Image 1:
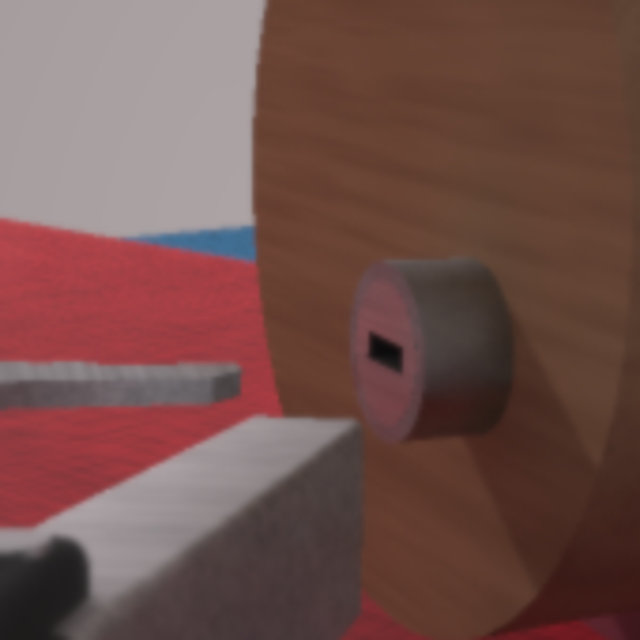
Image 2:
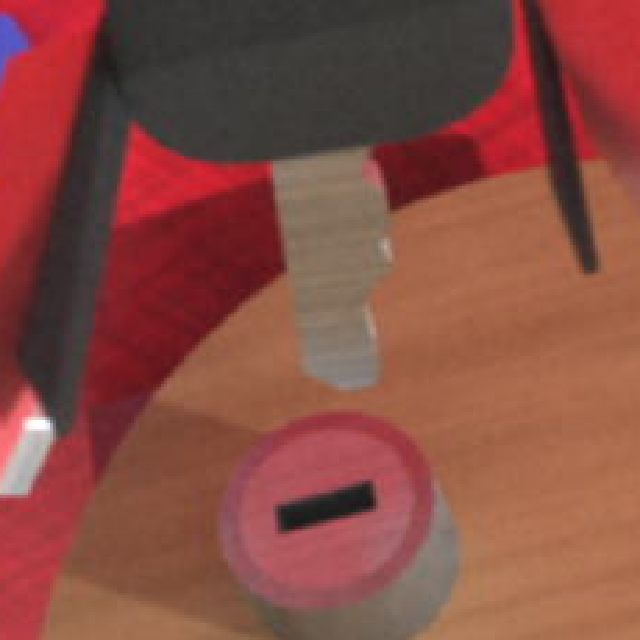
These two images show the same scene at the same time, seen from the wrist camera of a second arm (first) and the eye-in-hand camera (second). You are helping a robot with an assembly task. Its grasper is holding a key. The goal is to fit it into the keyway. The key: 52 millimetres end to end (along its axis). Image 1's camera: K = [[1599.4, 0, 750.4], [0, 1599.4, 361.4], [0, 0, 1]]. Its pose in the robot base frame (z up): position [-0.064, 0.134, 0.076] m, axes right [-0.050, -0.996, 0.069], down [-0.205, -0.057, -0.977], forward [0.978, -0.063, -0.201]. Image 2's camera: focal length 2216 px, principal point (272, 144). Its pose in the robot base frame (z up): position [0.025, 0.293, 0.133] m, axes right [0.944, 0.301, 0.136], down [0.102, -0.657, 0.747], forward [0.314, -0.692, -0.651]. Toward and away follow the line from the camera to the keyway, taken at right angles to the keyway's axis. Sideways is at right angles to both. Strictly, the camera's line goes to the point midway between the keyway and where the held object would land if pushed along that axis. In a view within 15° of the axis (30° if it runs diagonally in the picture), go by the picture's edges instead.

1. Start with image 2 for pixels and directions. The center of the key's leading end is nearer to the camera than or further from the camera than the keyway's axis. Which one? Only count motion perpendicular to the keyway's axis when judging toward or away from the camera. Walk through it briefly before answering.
Image 2: tip at (356, 373), keyway at (325, 507)
Image 1: tip at (239, 379), keyway at (385, 352)
Let g be the gap along the axis, d the offset away from image 2's camera, and s the offset to the right in image 2
s ≈ 6.4 mm
In image 2 it looks 7.5 mm out along the axis: 0.54 g + 0.84 d - 0.03 s = 7.5
In image 1 it looks 13.3 mm out along the axis: 0.92 g + 0.39 s = 13.3
Solving: g = 11.7 mm, d = 1.6 mm
So: further
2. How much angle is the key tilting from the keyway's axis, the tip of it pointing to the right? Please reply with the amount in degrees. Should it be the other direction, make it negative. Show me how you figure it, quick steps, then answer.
Tip at (356, 373)
30 mm back along its center line: (323, 109)
If it were straight, that would be at (245, 122)
The difference has a component of 76.2 px to the right
At about 15.89 px/mm, that's 76.2 / 15.89 = 4.8 mm
Its tail end leans asin(4.8 / 30) = 9° that way, so its tip points to the left
So: -9
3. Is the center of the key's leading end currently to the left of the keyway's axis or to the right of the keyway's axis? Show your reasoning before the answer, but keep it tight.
Tip at (356, 373), keyway at (325, 507)
Gap along the axis ≈ 11.7 mm
Pushed straight in, it lands at (392, 454)
Its miss has a component of 83.5 px to the right
Scale that way ≈ 13.02 px/mm
Offset = 83.5 / 13.02 = 6.4 mm
So: right
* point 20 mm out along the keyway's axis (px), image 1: (167, 366)
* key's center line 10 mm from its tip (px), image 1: (124, 382)
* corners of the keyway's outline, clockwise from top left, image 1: (368, 330), (403, 346), (402, 375), (368, 357)
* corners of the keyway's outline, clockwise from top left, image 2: (274, 505), (371, 479), (377, 509), (278, 535)
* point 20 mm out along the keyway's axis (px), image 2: (255, 369)
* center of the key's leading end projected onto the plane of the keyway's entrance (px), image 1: (359, 371)
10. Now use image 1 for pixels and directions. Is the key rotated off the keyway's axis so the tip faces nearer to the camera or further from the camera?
nearer
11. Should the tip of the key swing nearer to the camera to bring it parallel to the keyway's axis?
no
